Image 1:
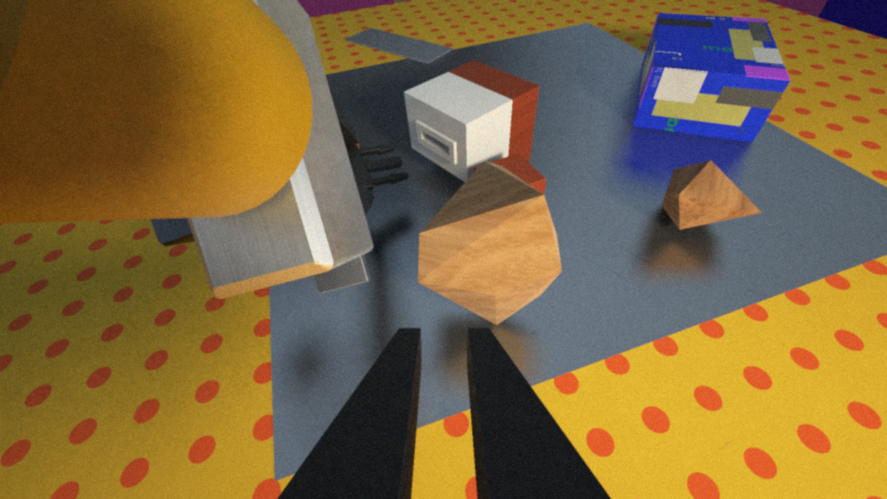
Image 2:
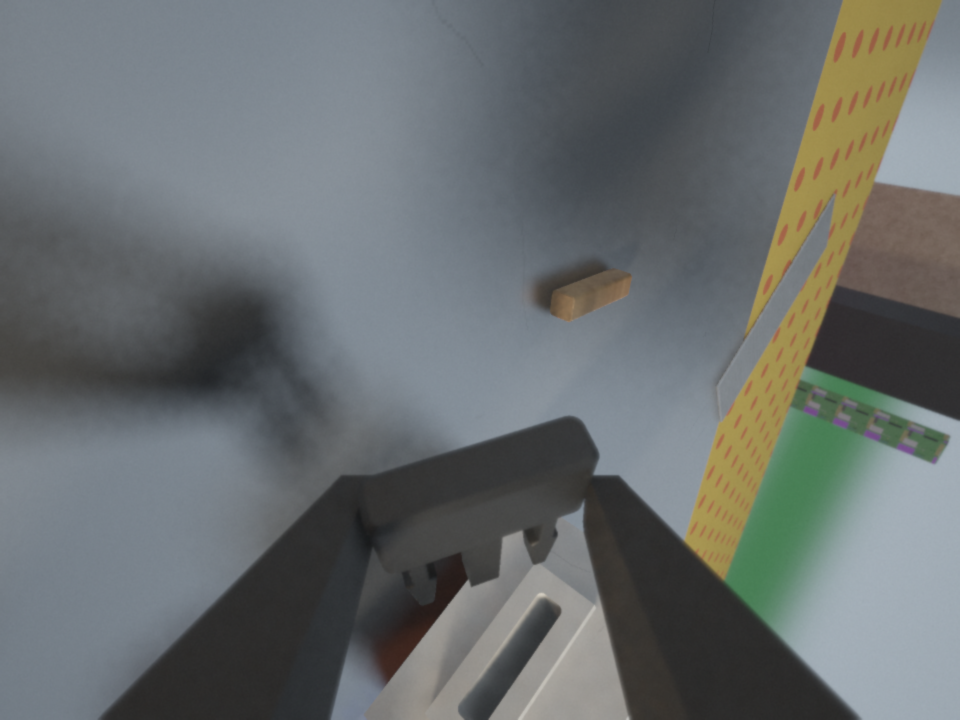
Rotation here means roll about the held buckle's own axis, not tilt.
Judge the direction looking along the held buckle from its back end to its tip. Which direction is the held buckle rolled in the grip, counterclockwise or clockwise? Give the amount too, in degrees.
19 deg counterclockwise

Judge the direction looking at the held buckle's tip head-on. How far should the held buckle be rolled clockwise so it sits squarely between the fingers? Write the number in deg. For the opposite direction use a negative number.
-19
